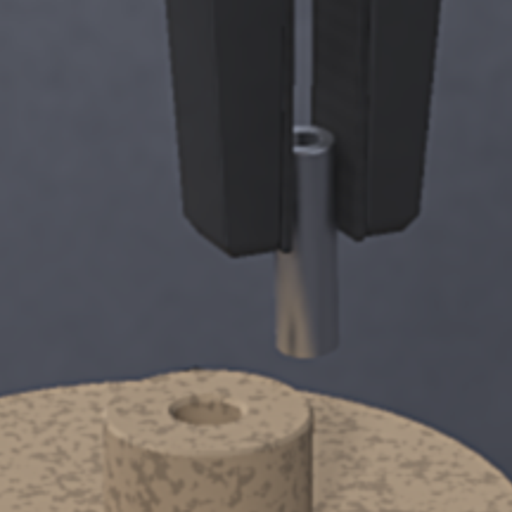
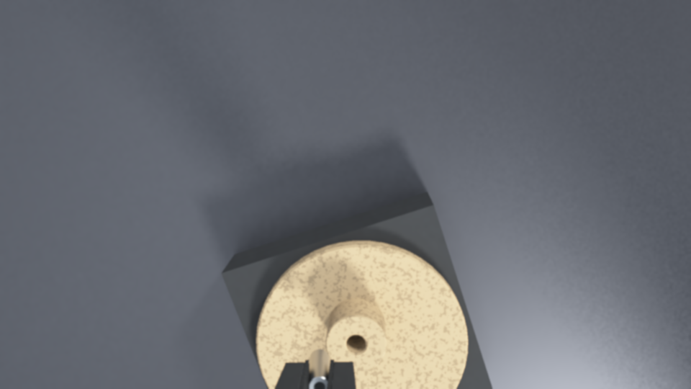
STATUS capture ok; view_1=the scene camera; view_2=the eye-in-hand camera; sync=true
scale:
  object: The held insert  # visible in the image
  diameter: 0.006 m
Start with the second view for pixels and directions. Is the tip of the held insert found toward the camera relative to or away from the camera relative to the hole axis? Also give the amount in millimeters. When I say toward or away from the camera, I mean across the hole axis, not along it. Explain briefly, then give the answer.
The second view: tip at (319, 358), hole at (356, 344)
The first view: tip at (307, 342), hole at (208, 409)
Let g be the gap along the axis, d the offset away from the second view's camera, and s the offset to the right in the second view
s ≈ -11.1 mm
In the second view it looks 4.7 mm out along the axis: 0.44 g + 0.9 d + 0.06 s = 4.7
In the first view it looks 6.3 mm out along the axis: 0.92 g + 0.38 d - 0.12 s = 6.3
Solving: g = 3.7 mm, d = 4.2 mm
So: 4.2 mm away

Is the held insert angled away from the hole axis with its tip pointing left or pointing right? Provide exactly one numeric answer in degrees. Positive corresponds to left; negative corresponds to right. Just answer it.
+4

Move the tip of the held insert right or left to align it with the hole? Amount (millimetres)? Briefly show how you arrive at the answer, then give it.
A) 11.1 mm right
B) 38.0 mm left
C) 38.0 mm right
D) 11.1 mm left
Tip at (319, 358), hole at (356, 344)
Gap along the axis ≈ 3.7 mm
Pushed straight in, it lands at (320, 352)
Its miss has a component of 34.8 px left
Scale that way ≈ 3.14 px/mm
Offset = 34.8 / 3.14 = 11.1 mm
So: A

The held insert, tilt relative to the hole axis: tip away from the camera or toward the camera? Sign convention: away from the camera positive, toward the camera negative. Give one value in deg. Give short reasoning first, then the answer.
If it were straight, the held insert would be seen about 27° from end-on
It's seen about 22° from end-on
Its tail end leans 27 - 22 = 5° toward the camera, so its tip points away from the camera
So: +5

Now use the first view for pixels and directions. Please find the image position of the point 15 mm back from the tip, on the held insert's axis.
(303, 198)

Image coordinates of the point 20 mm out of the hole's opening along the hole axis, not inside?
(207, 204)

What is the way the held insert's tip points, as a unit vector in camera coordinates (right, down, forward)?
[0.02, 0.88, 0.48]

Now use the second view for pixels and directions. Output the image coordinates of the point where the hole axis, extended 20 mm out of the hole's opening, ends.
(354, 376)

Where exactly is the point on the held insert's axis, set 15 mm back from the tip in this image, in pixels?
(319, 378)

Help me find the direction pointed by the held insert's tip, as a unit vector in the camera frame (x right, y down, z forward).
[-0.04, -0.12, 0.99]

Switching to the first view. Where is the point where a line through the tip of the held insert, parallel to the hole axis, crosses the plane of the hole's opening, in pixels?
(307, 379)

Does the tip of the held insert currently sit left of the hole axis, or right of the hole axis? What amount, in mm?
9.2 mm right

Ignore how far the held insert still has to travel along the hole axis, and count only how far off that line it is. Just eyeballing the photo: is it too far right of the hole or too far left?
It's too far right.

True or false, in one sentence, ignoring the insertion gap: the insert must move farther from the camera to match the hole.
False, it must not move farther from the camera.

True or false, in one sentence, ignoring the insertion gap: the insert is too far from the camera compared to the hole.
True, it is too far from the camera.
